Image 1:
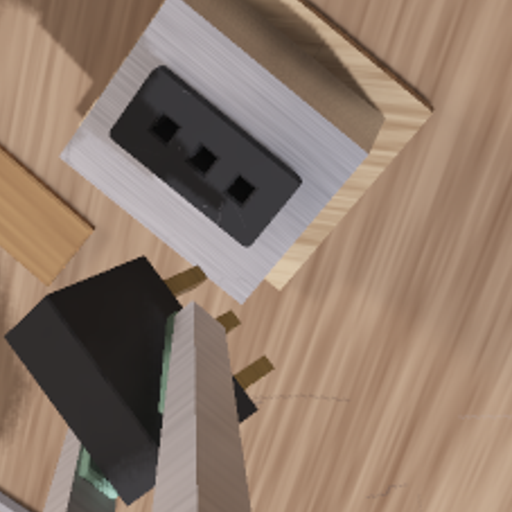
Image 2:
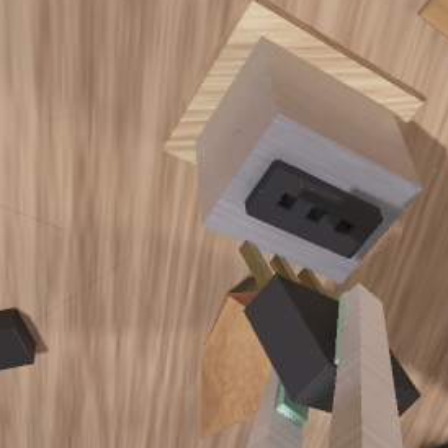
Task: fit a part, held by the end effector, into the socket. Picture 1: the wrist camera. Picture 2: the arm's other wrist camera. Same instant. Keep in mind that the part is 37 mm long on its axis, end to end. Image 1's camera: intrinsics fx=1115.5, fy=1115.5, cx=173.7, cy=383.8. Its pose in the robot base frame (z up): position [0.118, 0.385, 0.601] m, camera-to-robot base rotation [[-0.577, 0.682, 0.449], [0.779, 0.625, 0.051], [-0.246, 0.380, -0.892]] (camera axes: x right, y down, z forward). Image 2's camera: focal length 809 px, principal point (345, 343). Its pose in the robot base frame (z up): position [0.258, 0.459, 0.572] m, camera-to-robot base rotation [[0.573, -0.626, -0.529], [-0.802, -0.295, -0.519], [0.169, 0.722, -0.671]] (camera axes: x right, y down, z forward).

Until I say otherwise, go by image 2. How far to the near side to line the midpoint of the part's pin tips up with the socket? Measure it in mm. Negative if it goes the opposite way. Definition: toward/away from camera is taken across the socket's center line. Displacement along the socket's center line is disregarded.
-17

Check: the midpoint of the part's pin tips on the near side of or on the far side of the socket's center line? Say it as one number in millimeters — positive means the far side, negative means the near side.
-17

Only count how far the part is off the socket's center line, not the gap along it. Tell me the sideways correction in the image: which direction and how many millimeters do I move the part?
Right, 10 mm

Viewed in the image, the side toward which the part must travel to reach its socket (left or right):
Right

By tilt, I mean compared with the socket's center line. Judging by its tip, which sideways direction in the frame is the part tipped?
Left

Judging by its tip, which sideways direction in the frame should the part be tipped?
Right

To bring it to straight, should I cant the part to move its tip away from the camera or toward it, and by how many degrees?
Tip away from the camera, 4°

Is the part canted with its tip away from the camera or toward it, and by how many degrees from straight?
Tip toward the camera, 4°

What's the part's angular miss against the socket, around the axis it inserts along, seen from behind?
10 degrees clockwise

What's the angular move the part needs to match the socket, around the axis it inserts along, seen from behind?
10 degrees counterclockwise
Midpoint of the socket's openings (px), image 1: (202, 159)
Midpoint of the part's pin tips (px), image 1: (230, 320)
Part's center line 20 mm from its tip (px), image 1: (159, 361)
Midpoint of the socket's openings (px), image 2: (316, 216)
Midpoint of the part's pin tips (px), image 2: (276, 260)
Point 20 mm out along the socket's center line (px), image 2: (329, 272)
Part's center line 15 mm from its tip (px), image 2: (308, 312)
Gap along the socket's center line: 32 mm
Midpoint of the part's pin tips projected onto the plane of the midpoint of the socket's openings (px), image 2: (260, 164)
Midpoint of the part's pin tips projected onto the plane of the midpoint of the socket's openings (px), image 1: (269, 258)

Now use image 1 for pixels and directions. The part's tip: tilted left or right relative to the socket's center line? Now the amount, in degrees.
15° right

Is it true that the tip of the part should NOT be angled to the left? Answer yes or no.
no
